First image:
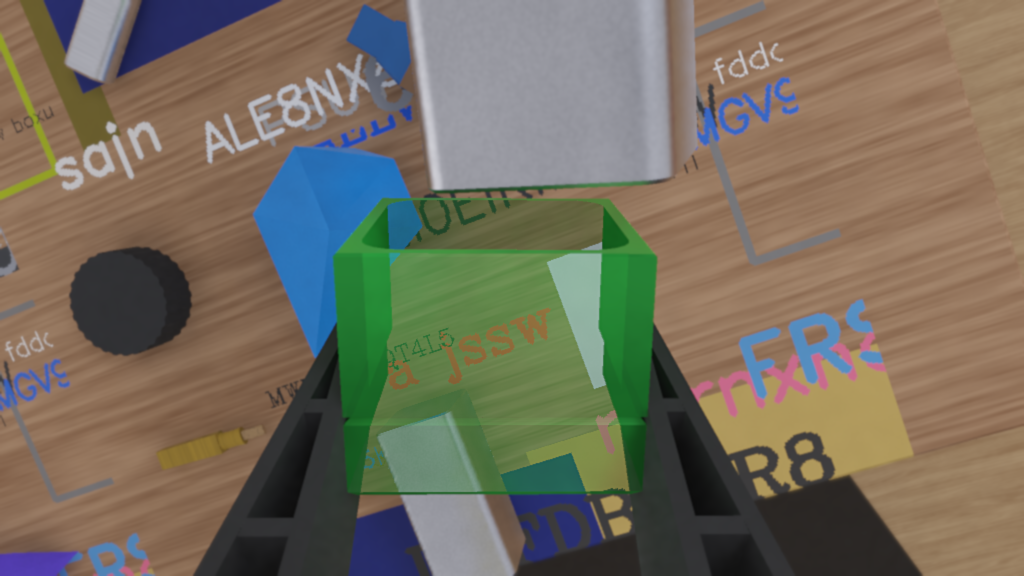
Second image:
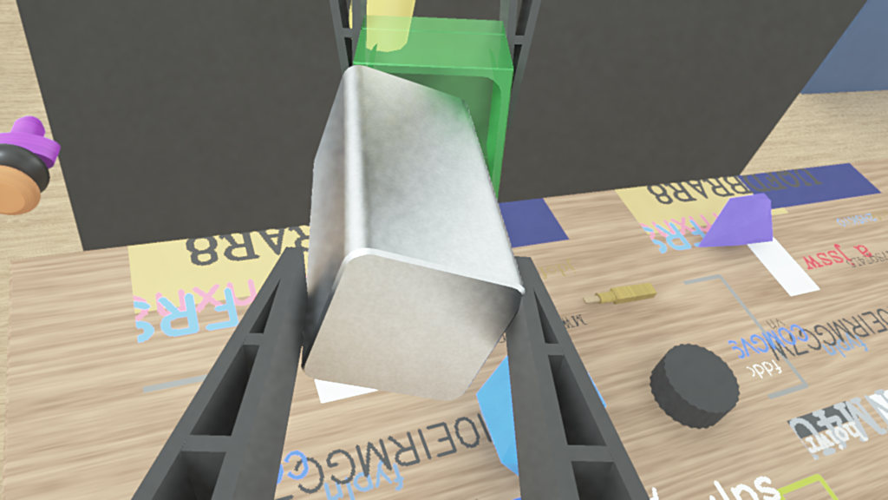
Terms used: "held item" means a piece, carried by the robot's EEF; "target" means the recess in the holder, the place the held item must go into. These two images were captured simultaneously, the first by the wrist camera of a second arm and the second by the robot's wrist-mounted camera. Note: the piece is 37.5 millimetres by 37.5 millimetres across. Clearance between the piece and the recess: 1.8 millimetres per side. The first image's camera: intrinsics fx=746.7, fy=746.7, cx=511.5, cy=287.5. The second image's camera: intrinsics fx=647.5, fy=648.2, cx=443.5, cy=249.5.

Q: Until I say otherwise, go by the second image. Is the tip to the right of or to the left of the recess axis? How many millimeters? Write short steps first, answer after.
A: Tip at [390, 137], recess at [431, 136]
Gap along the axis ≈ 9.6 mm
Pushed straight in, it lands at [391, 121]
Its miss has a component of 40.1 px to the left
Scale that way ≈ 3.24 px/mm
Offset = 40.1 / 3.24 = 12.4 mm
=> left, 12.4 mm
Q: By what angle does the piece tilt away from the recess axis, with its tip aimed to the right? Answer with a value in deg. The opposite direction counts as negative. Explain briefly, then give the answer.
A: Tip at [390, 137]
50 mm back along its center line: [401, 244]
If it were straight, that would be at [379, 243]
The difference has a component of 22.5 px to the right
At about 4.25 px/mm, that's 22.5 / 4.25 = 5.3 mm
Its back end leans asin(5.3 / 50) = 6° that way, so its tip points to the left
=> -6
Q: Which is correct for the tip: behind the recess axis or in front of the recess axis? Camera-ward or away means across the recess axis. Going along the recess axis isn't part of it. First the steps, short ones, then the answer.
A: The second image: tip at [390, 137], recess at [431, 136]
The first image: tip at [571, 169], recess at [495, 221]
Let g be the gap along the axis, d the offset away from the second image's camera, and s the offset to the right in the second image
s ≈ -12.4 mm
In the second image it looks 0.2 mm out along the axis: 0.49 g + 0.87 d + 0.05 s = 0.2
In the first image it looks 8.4 mm out along the axis: 0.98 g + 0.2 d + 0.01 s = 8.4
Solving: g = 9.6 mm, d = -4.5 mm
=> in front
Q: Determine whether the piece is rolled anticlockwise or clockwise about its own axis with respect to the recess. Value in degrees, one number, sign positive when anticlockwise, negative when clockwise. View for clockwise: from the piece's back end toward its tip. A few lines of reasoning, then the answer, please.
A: Across its tip, its midline runs from [330, 119] to [445, 153]
Matched to the recess, that would run from [328, 138] to [450, 136]
So it's rolled about 20° clockwise
=> -20
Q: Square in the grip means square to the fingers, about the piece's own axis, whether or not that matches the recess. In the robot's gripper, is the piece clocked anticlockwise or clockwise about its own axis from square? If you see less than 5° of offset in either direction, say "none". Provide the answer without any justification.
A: clockwise
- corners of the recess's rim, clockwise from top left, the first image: [392, 199], [599, 200], [636, 250], [354, 249]
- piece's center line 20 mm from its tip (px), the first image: [561, 40]
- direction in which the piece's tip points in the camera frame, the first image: [0.10, 0.95, 0.29]
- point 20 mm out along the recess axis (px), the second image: [430, 171]
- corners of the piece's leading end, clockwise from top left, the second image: [349, 62], [469, 102], [424, 200], [313, 170]
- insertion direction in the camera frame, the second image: [-0.01, -0.64, 0.77]
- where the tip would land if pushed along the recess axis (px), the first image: [569, 227]
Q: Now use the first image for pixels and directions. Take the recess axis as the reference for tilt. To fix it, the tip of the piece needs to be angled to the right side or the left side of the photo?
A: It needs to be angled to the left side.
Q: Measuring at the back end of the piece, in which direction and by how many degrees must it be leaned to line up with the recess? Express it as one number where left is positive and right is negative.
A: -6°
